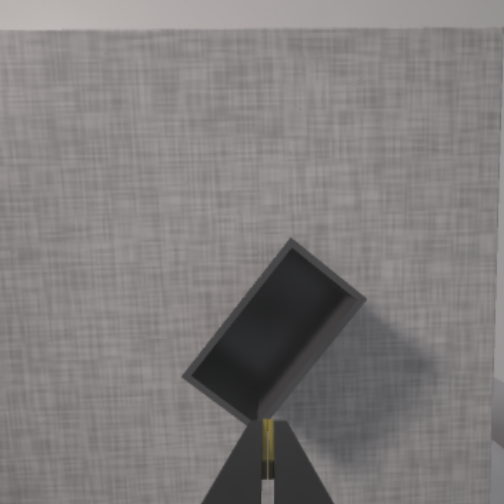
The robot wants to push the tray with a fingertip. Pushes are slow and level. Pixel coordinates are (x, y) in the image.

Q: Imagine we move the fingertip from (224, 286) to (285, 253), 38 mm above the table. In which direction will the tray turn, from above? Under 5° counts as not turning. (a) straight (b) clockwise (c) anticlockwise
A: b
